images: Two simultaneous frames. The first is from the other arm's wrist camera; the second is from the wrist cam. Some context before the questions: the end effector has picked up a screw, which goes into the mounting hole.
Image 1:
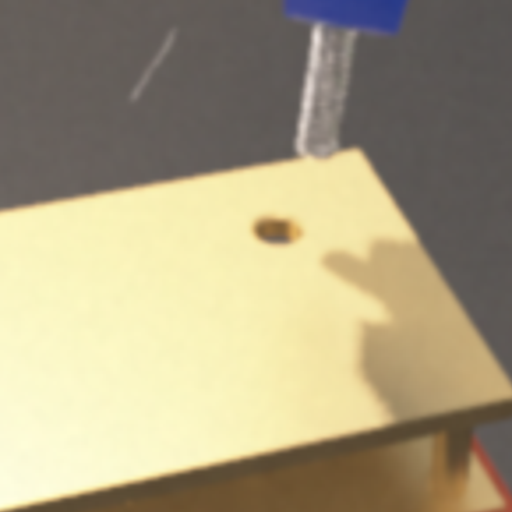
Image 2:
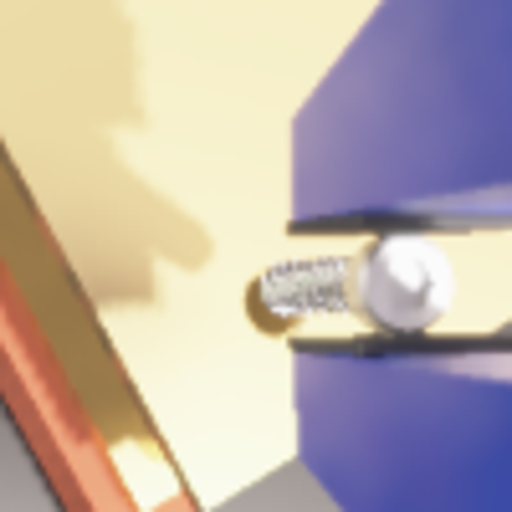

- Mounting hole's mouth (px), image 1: (278, 228)
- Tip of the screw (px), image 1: (316, 151)
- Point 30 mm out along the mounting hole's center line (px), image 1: (285, 30)
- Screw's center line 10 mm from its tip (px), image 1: (327, 81)
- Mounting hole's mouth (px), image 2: (276, 302)
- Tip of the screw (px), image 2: (285, 286)
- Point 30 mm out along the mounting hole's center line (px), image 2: (417, 262)
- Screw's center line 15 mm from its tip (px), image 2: (343, 285)
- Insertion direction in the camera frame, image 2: [-0.45, 0.11, 0.89]
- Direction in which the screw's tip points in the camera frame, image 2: [-0.38, -0.01, 0.93]
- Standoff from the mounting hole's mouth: 12.7 mm
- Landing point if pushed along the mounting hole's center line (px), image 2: (232, 302)
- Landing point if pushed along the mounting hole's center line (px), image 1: (312, 233)

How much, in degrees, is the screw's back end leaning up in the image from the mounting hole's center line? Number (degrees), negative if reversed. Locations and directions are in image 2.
-5.0

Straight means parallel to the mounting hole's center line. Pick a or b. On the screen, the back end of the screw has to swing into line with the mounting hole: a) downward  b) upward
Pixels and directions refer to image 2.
b

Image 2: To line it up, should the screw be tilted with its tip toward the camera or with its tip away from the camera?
Tilt it 6.3° with its tip toward the camera.

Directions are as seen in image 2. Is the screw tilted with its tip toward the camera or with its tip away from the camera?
It's tilted 6.3° with its tip away from the camera.

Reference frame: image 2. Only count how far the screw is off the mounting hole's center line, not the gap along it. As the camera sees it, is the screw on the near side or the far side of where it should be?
the near side

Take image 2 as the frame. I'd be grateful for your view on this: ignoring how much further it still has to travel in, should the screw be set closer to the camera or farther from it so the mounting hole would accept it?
farther
